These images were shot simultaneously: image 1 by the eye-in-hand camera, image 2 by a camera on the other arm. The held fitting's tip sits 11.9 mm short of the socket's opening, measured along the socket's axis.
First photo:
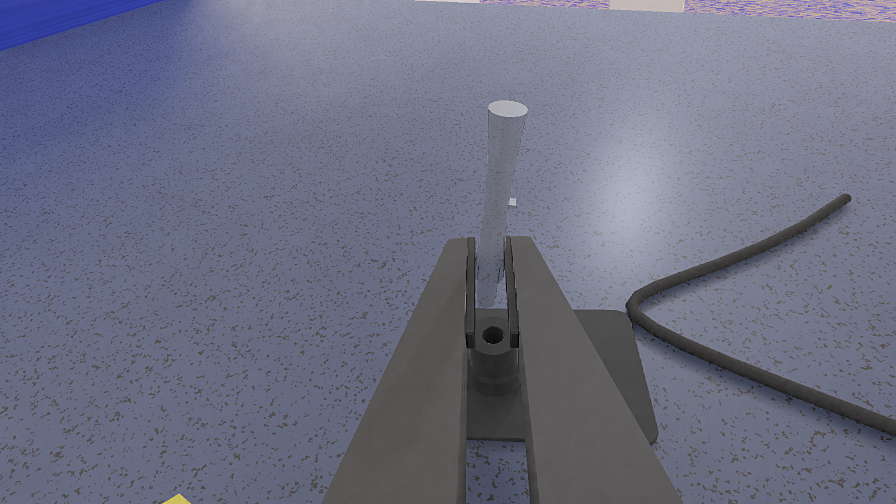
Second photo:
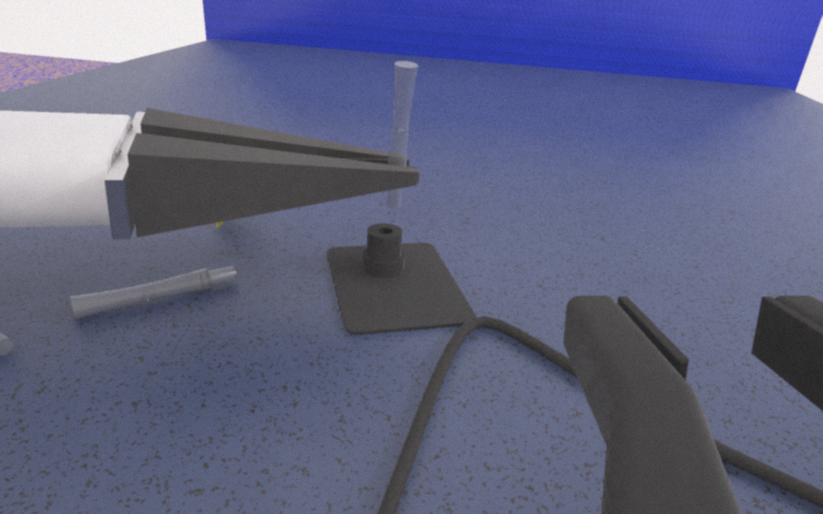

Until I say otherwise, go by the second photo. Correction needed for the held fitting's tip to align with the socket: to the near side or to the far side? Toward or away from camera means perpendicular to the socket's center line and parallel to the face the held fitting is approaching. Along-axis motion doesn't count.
near side
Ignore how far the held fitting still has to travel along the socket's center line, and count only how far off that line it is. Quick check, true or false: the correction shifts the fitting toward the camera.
True
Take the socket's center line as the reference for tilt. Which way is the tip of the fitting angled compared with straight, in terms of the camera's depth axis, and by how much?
Away from the camera, 6°
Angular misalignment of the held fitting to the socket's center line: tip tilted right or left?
left
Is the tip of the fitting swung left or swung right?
It's swung left.
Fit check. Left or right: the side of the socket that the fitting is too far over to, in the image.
Right
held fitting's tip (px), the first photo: (485, 300)
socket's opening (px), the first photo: (493, 334)
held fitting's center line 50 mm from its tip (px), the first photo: (501, 166)
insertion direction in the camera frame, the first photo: [0.08, 0.77, 0.64]
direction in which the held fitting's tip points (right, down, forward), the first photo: [-0.04, 0.77, 0.64]
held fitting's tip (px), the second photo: (393, 205)
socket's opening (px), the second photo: (384, 230)
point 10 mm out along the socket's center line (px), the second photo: (385, 211)
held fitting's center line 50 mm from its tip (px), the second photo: (402, 102)
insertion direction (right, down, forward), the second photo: [-0.06, 0.89, 0.46]
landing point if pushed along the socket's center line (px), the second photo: (392, 228)
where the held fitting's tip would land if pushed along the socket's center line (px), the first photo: (486, 325)
